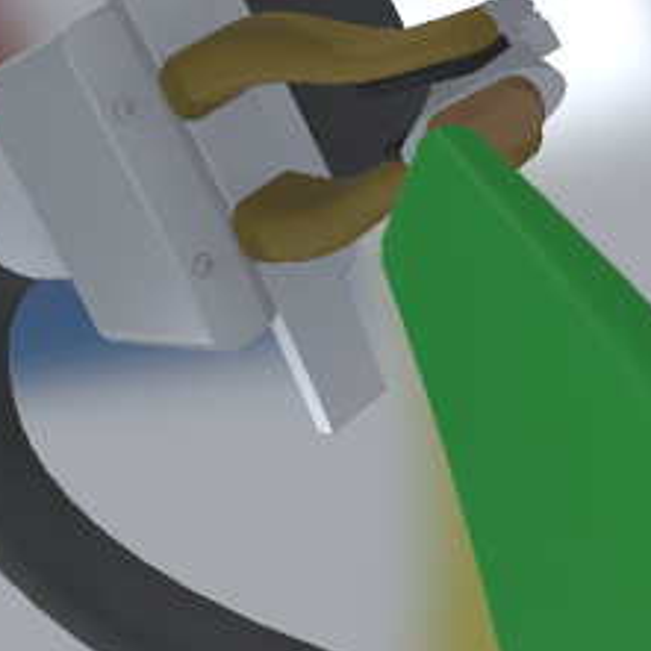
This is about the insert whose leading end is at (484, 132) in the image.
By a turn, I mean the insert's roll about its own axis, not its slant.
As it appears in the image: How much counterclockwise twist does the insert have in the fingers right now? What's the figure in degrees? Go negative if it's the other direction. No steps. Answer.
+4.2
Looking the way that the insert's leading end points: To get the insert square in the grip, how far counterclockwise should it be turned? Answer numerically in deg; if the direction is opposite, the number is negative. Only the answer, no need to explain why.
+4.2
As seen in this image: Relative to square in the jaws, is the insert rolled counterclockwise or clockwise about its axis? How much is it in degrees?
counterclockwise, 4.2 degrees
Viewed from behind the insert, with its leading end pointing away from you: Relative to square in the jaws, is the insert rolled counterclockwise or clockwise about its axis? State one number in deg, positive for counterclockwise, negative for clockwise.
-4.2
